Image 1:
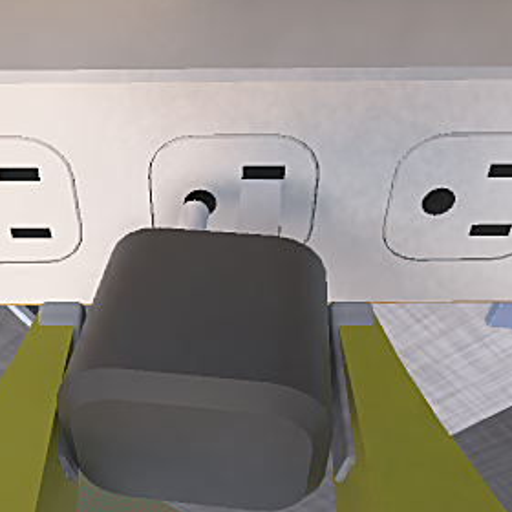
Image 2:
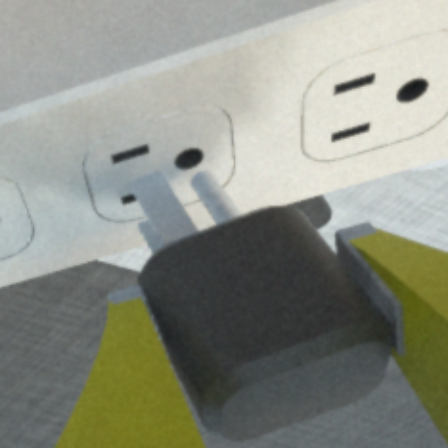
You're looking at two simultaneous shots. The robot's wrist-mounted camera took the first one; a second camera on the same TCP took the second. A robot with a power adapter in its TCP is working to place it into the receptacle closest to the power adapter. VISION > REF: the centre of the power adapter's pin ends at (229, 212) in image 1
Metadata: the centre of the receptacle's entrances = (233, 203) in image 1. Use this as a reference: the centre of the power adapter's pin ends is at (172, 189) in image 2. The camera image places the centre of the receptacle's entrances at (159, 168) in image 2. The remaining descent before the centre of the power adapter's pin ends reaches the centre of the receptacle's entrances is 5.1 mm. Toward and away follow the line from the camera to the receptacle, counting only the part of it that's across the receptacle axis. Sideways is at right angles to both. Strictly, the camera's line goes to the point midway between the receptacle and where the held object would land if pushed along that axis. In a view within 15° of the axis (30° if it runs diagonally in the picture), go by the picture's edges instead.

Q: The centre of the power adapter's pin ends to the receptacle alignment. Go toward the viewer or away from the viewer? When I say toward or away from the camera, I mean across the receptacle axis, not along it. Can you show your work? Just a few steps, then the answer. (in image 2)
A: Image 2: leading end at (172, 189), receptacle at (159, 168)
Image 1: leading end at (229, 212), receptacle at (233, 203)
Let g be the gap along the axis, d the offset away from image 2's camera, and s the offset to the right in image 2
s ≈ 0.5 mm
In image 2 it looks 4.8 mm out along the axis: 0.74 g + 0.68 d = 4.8
In image 1 it looks 1.6 mm out along the axis: 0.56 g - 0.83 d + 0.08 s = 1.6
Solving: g = 5.1 mm, d = 1.5 mm
=> toward

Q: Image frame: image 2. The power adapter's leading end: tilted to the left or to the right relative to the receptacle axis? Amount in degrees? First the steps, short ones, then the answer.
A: Leading end at (172, 189)
30 mm back along its center line: (245, 304)
If it were straight, that would be at (225, 310)
The difference has a component of 21.6 px to the right
At about 6.11 px/mm, that's 21.6 / 6.11 = 3.5 mm
Its back end leans asin(3.5 / 30) = 7° that way, so its leading end points to the left
=> left, 7°

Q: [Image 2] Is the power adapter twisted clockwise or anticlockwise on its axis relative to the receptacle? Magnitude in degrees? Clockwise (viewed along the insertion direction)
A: clockwise, 1°
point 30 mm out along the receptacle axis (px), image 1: (240, 321)
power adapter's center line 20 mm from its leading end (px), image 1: (217, 290)
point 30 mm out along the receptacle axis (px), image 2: (210, 283)
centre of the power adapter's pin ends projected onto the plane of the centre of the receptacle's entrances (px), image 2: (164, 171)
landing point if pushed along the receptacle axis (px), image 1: (228, 196)
